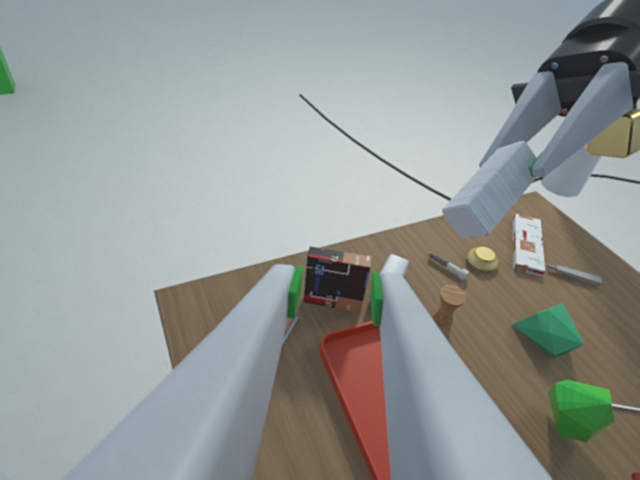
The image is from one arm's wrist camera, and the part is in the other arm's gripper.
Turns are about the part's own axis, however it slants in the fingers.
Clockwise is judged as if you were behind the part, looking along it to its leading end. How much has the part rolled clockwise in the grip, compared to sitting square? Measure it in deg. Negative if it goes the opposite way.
19
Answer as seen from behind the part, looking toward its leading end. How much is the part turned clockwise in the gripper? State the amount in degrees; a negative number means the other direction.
19
